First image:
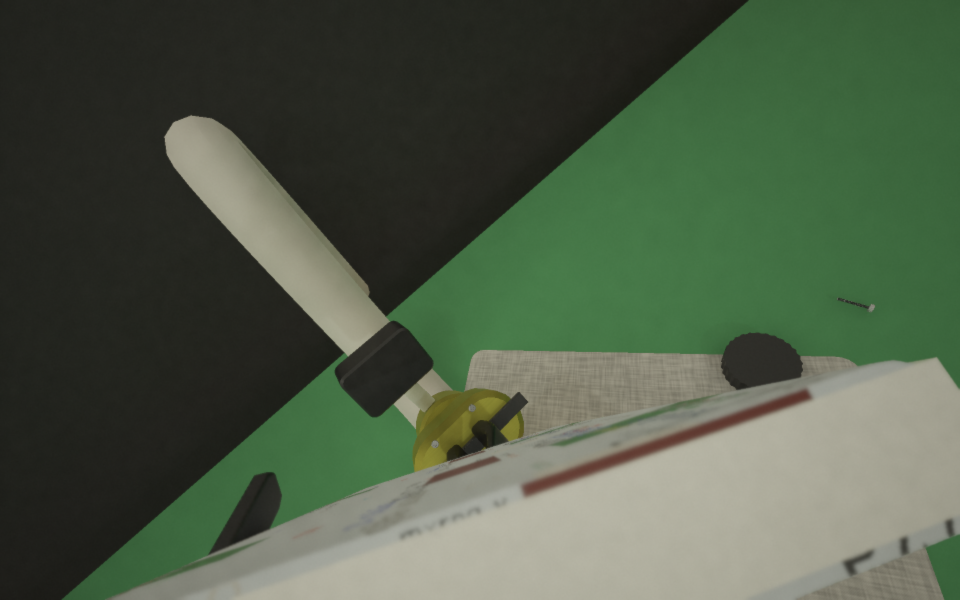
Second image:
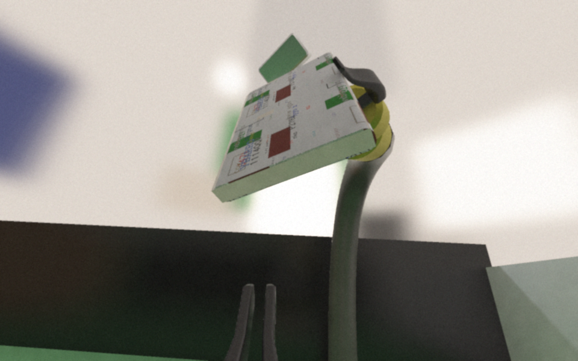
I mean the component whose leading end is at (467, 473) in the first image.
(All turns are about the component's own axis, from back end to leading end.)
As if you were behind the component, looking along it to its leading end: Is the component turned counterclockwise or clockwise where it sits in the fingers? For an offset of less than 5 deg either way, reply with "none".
counterclockwise

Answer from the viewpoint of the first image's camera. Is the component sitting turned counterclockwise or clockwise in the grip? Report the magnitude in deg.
16.9 deg counterclockwise
